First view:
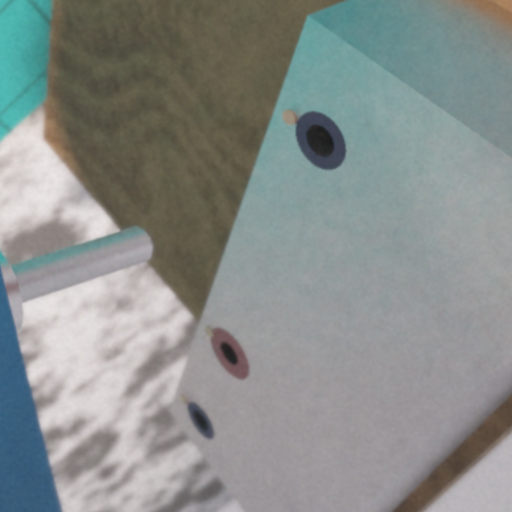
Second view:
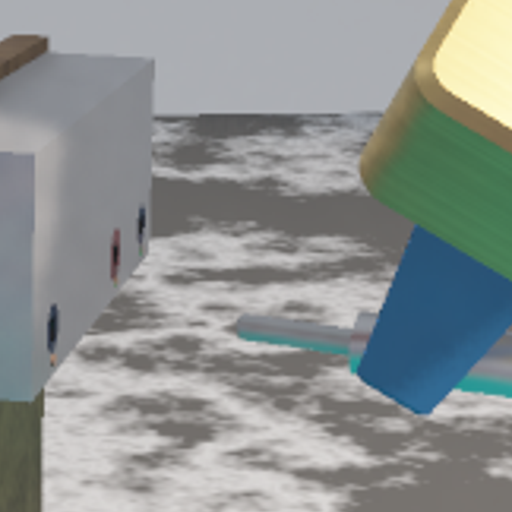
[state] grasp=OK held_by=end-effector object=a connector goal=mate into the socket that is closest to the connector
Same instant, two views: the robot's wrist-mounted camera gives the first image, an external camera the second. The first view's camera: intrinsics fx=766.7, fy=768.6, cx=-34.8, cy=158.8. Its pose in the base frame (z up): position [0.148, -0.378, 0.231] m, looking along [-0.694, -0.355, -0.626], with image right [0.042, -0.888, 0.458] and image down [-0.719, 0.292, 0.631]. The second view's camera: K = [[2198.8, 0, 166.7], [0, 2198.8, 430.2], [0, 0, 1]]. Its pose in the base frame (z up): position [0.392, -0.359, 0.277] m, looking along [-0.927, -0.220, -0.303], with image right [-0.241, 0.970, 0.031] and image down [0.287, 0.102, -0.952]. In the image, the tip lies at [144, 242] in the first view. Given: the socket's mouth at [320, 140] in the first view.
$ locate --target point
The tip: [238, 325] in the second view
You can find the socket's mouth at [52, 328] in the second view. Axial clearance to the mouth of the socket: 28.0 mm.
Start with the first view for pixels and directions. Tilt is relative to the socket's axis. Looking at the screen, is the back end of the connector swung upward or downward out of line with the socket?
upward
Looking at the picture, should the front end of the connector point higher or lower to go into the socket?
higher
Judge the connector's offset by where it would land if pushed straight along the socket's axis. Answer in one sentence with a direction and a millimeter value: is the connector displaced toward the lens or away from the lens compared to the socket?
It is displaced 1.2 mm toward the lens.
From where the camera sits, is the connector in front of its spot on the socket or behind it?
in front
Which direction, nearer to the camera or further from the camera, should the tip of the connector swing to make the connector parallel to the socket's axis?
Nearer
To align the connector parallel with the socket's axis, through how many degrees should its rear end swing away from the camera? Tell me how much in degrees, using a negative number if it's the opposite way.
7
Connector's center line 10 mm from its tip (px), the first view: [67, 267]
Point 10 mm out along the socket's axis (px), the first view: [256, 169]
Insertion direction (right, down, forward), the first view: [0.89, -0.35, 0.30]
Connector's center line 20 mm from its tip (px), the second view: [370, 344]
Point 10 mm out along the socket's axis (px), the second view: [118, 333]
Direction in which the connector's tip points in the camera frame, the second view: [-0.95, -0.15, 0.28]
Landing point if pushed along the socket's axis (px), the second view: [52, 312]
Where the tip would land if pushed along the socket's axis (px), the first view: [335, 153]
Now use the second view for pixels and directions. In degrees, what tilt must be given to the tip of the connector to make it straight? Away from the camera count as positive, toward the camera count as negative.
-8°
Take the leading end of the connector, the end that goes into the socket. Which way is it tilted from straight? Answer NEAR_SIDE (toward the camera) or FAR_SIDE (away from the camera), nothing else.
FAR_SIDE
